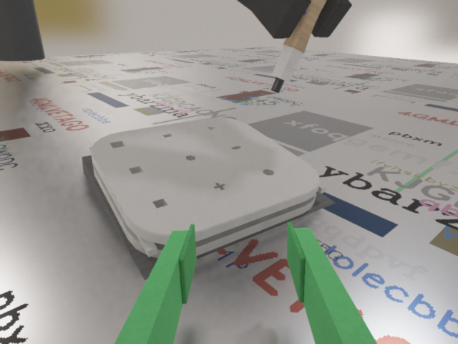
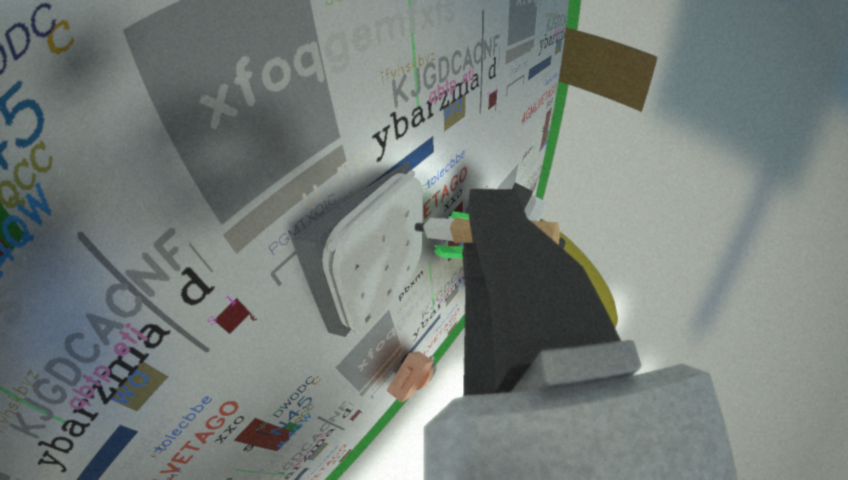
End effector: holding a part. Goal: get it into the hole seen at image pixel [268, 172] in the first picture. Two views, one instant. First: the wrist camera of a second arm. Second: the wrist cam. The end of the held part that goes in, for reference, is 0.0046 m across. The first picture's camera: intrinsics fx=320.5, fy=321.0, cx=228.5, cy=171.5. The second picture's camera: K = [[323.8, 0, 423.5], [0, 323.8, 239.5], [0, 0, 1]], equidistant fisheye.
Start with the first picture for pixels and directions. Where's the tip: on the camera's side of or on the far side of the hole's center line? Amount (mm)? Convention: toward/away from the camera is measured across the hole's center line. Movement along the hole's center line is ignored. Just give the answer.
Far side, 38 mm
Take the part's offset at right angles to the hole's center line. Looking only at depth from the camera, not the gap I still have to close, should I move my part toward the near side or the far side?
Toward the near side.
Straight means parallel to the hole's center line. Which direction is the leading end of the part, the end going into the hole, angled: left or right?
left
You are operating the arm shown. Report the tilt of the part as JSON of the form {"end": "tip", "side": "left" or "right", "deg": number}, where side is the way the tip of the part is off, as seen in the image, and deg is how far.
{"end": "tip", "side": "left", "deg": 14}
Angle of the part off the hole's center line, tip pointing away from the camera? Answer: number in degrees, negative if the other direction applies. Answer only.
-14
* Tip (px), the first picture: [274, 91]
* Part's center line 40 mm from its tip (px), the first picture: [310, 10]
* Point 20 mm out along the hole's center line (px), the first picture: [276, 131]
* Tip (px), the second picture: [416, 226]
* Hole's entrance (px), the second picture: [407, 214]
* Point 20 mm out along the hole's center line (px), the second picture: [435, 224]
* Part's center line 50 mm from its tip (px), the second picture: [515, 234]
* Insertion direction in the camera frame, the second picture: [-0.87, -0.36, 0.35]
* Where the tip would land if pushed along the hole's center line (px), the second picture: [375, 210]
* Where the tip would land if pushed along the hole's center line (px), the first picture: [267, 136]
